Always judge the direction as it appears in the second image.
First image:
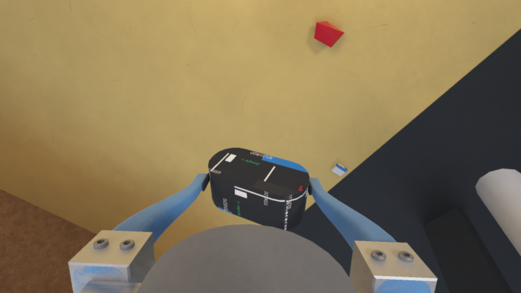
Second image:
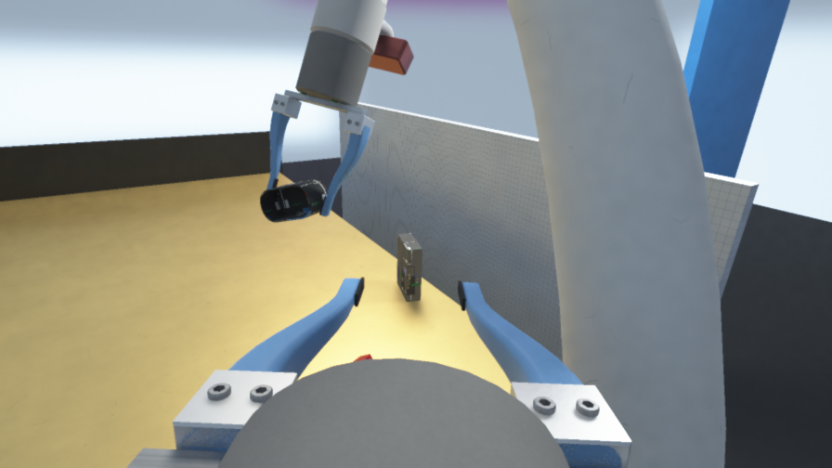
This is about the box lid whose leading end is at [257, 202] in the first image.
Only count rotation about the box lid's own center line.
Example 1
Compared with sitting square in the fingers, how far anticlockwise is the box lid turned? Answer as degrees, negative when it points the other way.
23.8

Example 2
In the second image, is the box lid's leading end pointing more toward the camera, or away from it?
Toward

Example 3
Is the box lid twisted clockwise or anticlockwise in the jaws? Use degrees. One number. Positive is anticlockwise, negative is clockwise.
23.8

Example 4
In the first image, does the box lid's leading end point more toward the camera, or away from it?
Away
